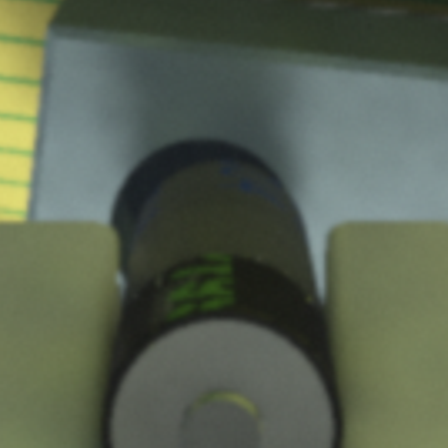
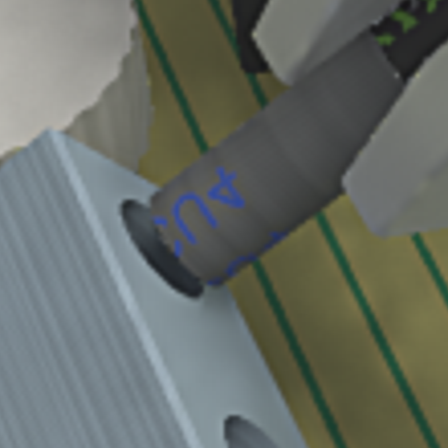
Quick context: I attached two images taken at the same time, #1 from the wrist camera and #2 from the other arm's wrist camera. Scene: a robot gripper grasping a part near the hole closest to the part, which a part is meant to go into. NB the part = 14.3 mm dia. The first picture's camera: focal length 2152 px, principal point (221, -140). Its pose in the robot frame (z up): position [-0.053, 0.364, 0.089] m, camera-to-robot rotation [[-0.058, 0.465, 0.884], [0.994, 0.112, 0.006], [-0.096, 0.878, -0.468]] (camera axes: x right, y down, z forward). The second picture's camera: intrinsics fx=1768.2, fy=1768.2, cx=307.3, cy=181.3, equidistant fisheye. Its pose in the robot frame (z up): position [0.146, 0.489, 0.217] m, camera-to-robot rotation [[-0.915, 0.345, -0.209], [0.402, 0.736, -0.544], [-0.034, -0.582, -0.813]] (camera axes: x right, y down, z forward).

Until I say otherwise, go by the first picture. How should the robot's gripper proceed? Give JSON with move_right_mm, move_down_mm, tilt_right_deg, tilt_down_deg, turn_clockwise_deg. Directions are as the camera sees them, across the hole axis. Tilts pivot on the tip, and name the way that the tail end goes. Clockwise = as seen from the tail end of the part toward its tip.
{"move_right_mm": -1.6, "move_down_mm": -0.6, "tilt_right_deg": 0, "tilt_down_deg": 1, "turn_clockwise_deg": 0}
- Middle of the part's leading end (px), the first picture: (221, 247)
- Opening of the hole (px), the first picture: (202, 230)
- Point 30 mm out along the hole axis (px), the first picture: (198, 328)
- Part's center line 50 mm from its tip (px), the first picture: (222, 430)
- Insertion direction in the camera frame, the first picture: [0.00, -0.05, 1.00]
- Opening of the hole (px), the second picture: (162, 248)
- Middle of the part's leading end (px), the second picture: (184, 242)
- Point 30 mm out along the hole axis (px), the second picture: (346, 103)
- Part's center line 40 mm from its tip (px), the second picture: (439, 47)
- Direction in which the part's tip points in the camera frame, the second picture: [-0.78, 0.59, 0.22]
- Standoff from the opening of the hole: 3.3 mm
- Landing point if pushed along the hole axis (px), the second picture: (164, 257)
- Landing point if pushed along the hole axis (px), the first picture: (221, 238)
